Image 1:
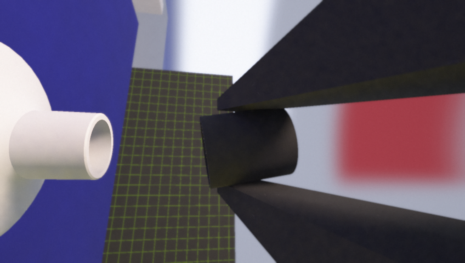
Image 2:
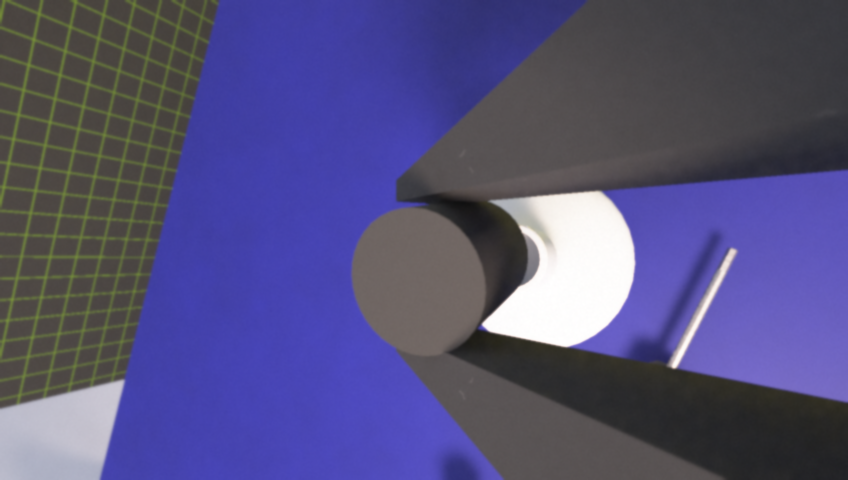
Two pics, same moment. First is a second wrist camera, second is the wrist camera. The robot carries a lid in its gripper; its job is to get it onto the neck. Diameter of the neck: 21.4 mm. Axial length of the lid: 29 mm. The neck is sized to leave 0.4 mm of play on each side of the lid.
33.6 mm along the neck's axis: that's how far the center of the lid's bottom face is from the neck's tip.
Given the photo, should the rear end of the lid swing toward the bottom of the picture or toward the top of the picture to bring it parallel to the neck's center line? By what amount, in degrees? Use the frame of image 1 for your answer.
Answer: 10 degrees down
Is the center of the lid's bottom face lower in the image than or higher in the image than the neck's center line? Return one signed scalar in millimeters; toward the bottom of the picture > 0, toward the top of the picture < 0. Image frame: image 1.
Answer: +1
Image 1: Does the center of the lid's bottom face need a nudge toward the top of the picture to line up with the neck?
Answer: Yes
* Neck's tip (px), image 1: (101, 146)
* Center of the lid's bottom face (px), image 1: (204, 152)
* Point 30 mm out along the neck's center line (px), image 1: (194, 148)
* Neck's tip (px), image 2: (510, 258)
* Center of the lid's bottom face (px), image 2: (473, 253)
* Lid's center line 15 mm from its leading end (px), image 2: (446, 266)
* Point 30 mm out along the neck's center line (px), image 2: (477, 258)
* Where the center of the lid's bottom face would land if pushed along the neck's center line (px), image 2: (511, 255)
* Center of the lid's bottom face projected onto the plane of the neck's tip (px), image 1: (101, 149)
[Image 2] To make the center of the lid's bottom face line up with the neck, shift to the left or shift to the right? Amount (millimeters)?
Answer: 0 mm
